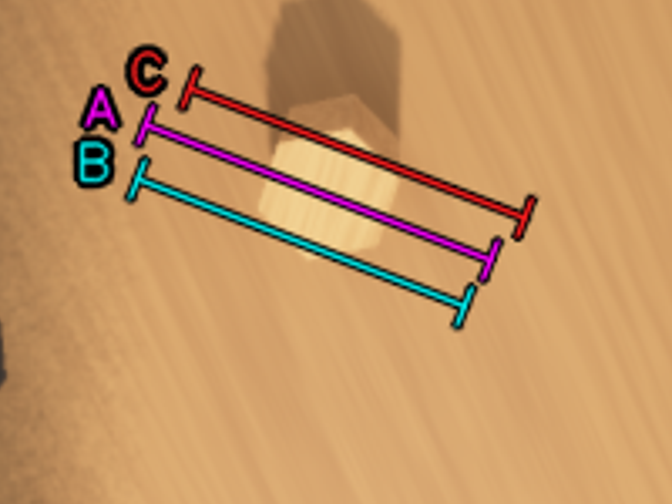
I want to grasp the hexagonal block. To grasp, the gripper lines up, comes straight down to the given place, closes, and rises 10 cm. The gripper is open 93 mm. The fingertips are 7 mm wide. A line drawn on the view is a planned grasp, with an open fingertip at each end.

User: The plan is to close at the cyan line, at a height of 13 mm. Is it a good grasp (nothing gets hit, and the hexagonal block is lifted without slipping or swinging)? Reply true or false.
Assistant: false
